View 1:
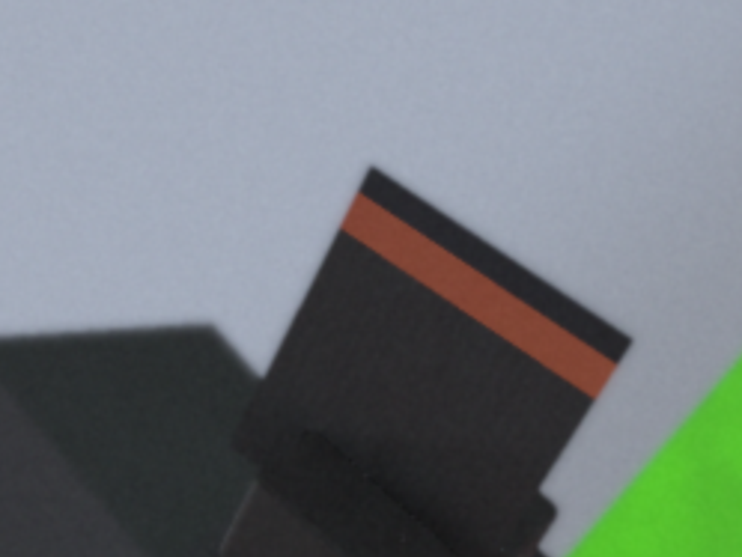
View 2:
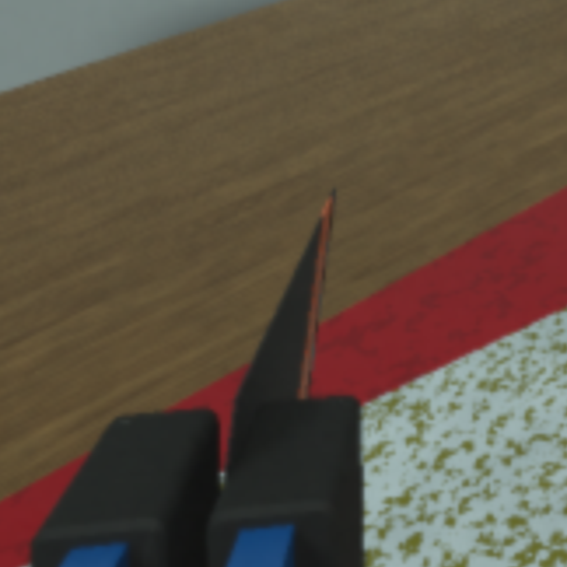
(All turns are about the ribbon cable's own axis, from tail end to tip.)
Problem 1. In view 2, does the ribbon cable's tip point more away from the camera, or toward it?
away
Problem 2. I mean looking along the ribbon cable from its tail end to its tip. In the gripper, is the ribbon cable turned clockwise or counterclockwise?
clockwise
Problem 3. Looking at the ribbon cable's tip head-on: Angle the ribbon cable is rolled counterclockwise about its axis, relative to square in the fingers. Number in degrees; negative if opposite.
9
